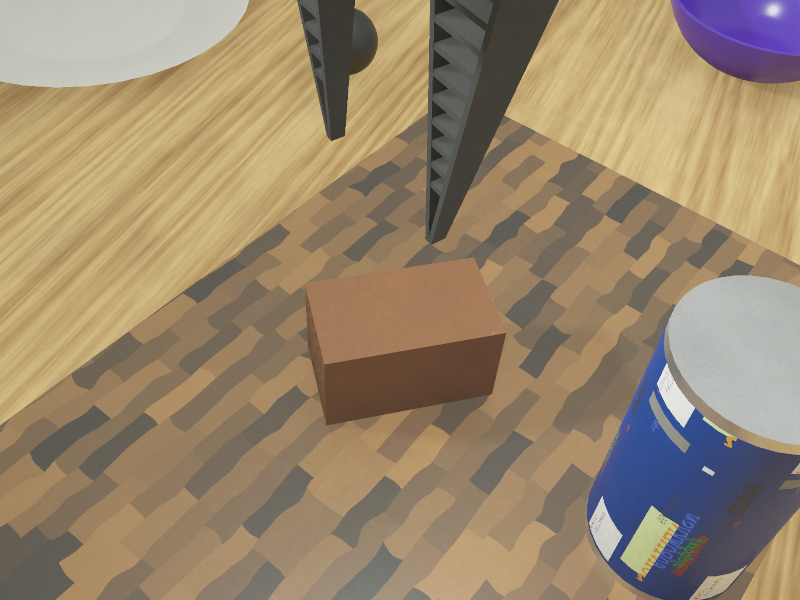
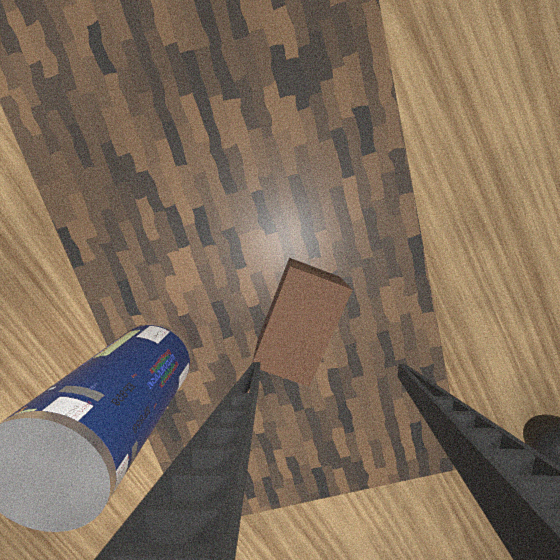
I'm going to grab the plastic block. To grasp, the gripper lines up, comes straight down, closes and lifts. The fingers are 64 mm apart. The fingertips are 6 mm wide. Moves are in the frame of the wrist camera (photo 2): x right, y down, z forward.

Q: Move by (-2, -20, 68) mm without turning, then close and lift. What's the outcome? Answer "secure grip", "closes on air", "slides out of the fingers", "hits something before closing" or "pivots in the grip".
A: secure grip

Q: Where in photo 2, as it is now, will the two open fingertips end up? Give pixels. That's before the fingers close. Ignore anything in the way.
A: (264, 310) and (355, 311)

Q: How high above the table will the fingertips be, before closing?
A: 43 mm

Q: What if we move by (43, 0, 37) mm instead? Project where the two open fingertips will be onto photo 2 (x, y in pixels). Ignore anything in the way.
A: (336, 348) and (443, 350)

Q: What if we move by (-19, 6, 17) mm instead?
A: (226, 369) and (348, 371)
